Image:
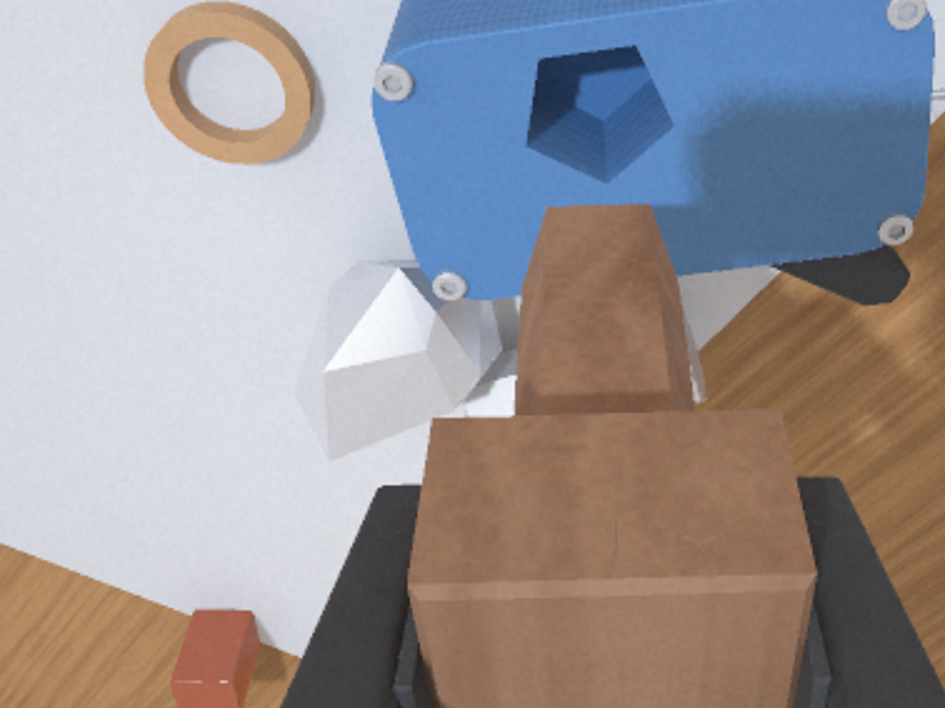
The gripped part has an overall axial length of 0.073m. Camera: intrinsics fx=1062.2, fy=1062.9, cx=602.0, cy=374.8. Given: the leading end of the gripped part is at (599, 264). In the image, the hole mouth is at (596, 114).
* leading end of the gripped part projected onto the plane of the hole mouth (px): (595, 135)
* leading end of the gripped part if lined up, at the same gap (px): (601, 240)
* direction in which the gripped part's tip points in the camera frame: [-0.02, -0.64, 0.76]
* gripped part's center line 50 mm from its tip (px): (608, 518)
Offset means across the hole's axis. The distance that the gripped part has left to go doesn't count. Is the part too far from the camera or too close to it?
Too far from the camera, by 4.1 mm.
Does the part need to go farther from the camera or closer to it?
Closer to the camera, by 4.1 mm.
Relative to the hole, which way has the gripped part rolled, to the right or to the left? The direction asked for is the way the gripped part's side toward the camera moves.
right
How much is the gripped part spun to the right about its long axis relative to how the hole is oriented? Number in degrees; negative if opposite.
6.8
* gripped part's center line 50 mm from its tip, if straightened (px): (609, 517)
